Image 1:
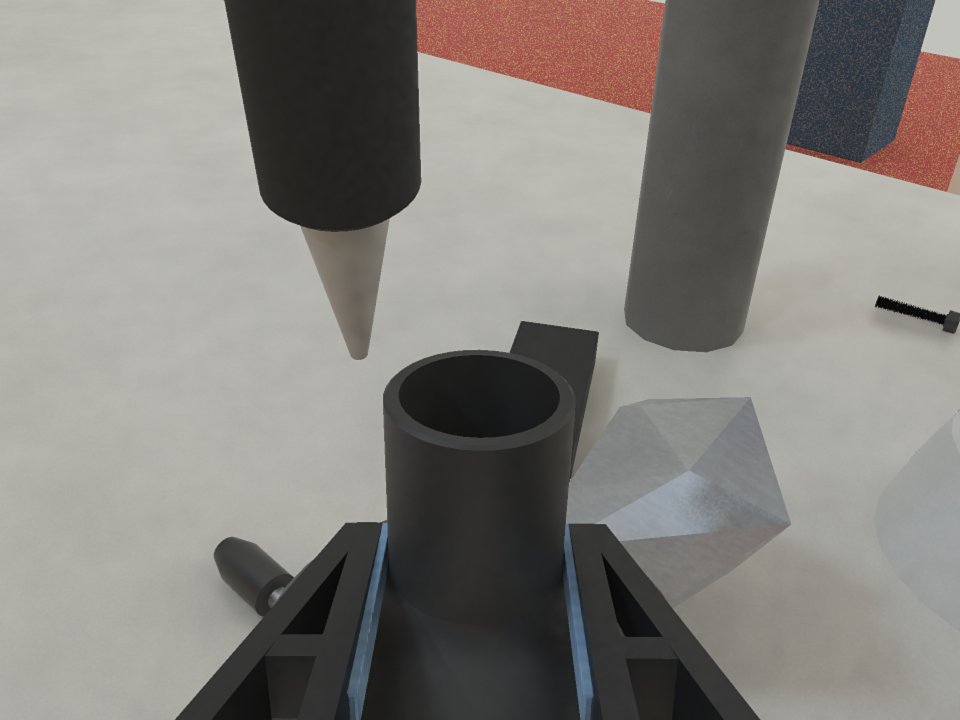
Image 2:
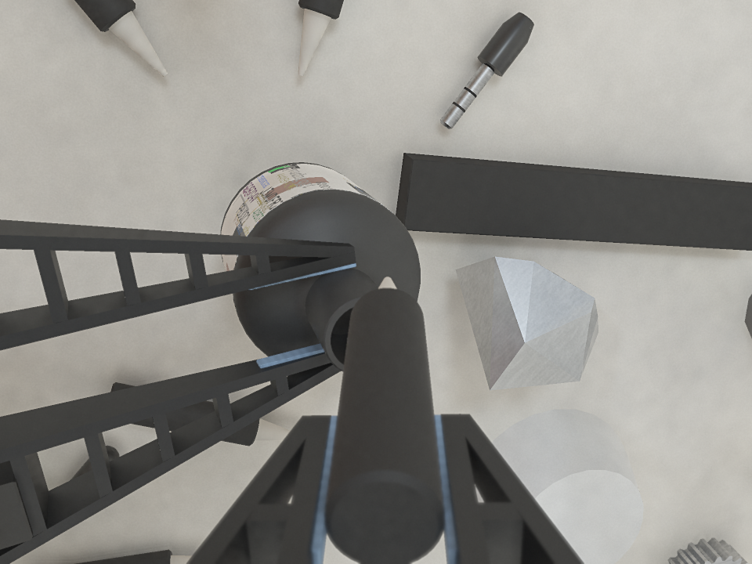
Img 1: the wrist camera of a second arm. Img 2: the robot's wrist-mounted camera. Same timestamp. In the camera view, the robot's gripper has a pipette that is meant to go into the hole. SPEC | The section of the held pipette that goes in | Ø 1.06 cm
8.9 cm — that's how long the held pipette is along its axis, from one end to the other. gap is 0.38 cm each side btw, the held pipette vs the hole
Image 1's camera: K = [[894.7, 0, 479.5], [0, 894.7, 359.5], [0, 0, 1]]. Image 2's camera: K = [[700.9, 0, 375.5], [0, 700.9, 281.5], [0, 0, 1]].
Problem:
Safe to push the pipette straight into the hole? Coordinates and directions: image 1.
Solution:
Not yet. Swing the pipette's back end 17° further from the camera, pivoting on its leading end. Move the pipette 13.9 mm to the right and 8.1 mm nearer to the camera. Then guide it straight in.
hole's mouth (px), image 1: (479, 393)
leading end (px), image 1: (359, 353)
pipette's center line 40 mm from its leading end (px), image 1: (325, 35)
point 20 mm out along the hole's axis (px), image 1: (483, 226)
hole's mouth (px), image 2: (365, 337)
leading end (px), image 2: (387, 280)
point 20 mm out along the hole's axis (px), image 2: (388, 370)
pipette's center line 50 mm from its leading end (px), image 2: (386, 379)
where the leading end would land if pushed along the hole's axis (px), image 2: (386, 279)
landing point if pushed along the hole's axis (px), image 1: (359, 361)

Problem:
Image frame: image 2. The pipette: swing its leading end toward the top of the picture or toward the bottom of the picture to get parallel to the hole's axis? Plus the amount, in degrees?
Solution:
down, 2°

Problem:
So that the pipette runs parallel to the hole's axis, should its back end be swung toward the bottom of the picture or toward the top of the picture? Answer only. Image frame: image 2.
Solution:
up

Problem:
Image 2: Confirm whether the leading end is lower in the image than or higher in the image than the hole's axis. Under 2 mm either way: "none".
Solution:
higher

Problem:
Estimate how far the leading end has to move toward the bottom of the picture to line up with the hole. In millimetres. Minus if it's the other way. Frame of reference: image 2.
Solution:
+15.1
